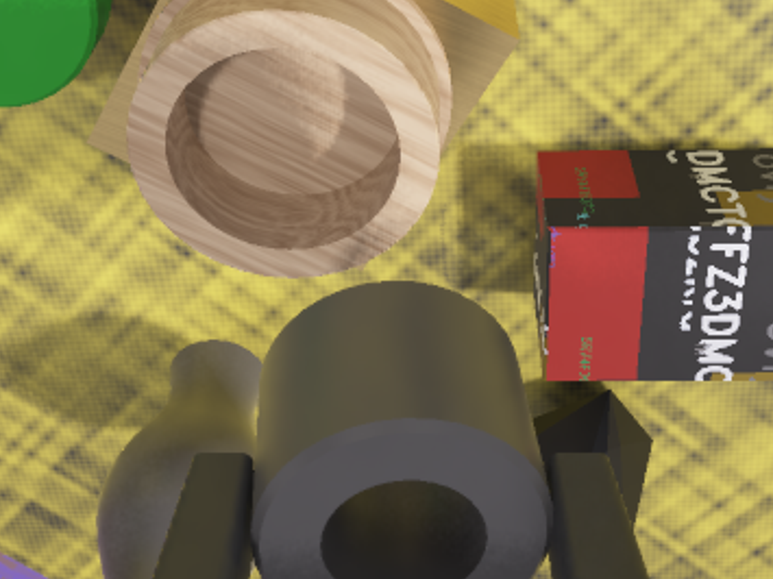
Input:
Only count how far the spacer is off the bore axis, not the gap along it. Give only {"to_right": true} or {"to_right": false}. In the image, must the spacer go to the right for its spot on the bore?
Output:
{"to_right": false}

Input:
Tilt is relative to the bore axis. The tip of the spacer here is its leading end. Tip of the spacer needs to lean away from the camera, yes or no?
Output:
No

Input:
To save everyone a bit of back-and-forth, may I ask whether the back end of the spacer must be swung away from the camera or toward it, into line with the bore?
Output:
Away

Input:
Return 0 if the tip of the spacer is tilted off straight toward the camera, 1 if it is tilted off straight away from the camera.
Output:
1

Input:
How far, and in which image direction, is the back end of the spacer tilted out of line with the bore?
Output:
5° to the right

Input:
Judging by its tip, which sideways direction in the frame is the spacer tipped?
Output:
Left

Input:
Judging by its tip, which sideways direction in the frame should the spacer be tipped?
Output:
Right

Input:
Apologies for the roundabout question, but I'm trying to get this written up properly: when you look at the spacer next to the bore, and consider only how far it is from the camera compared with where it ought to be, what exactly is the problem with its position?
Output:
It's too far from the camera

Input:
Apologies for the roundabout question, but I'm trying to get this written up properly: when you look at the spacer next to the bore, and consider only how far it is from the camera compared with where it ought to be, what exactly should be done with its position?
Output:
Move it closer to the camera
